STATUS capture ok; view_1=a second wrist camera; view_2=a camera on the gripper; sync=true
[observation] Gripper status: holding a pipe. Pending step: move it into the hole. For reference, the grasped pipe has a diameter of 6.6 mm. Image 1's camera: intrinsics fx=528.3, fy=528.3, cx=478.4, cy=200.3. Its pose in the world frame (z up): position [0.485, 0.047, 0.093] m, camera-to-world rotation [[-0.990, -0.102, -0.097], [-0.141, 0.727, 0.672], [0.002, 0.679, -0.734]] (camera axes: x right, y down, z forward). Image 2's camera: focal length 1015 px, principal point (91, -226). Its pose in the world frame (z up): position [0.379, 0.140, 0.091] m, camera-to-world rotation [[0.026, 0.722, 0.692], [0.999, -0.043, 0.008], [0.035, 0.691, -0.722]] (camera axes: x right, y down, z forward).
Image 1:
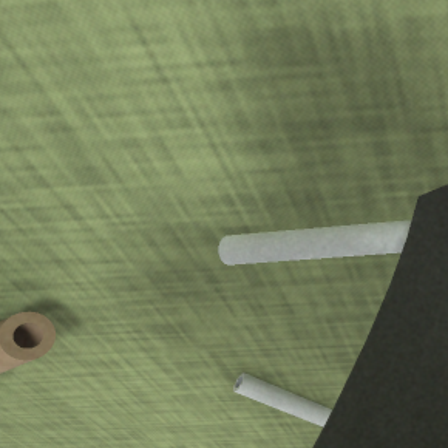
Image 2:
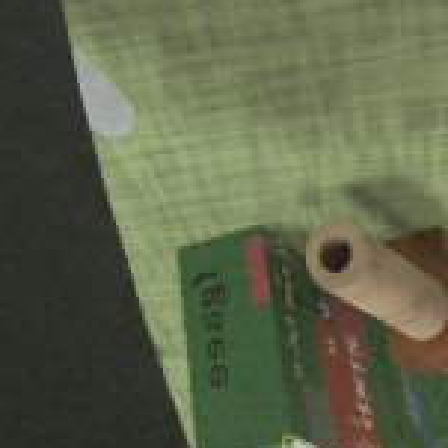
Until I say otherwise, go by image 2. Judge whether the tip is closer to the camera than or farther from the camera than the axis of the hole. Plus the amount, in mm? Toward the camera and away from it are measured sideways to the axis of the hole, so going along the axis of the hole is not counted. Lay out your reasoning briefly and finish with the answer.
Image 2: tip at (114, 117), hole at (335, 254)
Image 1: tip at (228, 250), hole at (28, 335)
Let g be the gap along the axis, d the offset away from image 2's camera, and s the offset downward in image 2
s ≈ -0.1 mm
In image 2 it looks 37.3 mm out along the axis: 0.51 g + 0.86 d = 37.3
In image 1 it looks 0.2 mm across the axis (down is positive): -0.99 d - 0.16 s = 0.2
Solving: g = 73.5 mm, d = -0.2 mm
=> 0.2 mm closer
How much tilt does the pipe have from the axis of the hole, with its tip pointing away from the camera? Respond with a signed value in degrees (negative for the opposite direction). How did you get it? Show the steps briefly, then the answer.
Tip at (114, 117)
10 mm back along its center line: (91, 94)
If it were straight, that would be at (75, 93)
The difference has a component of 12.5 px closer to the camera
At about 4.71 px/mm, that's 12.5 / 4.71 = 2.7 mm
Its tail end leans asin(2.7 / 10) = 16° that way, so its tip points farther from the camera
=> 16
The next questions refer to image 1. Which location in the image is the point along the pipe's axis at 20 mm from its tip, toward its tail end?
(309, 243)
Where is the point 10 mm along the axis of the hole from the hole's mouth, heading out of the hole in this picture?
(51, 325)
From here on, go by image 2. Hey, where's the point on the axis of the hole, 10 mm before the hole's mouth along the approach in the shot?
(310, 238)
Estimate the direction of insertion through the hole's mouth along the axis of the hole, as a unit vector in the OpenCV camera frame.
[0.61, 0.56, 0.56]
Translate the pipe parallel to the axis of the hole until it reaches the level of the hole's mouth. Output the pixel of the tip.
(336, 254)
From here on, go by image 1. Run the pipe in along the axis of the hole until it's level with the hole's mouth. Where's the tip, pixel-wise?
(28, 336)
